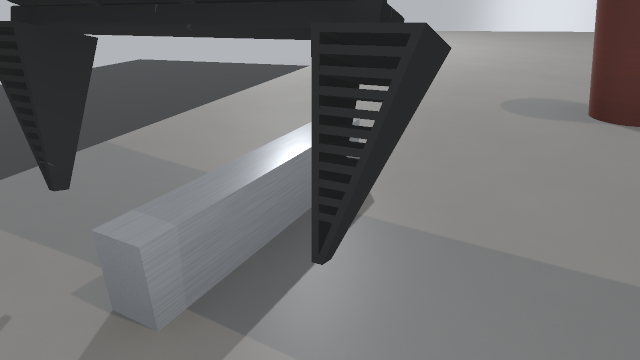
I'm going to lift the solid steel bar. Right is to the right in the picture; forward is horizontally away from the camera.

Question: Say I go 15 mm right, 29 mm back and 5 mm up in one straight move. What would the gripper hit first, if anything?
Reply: Nothing
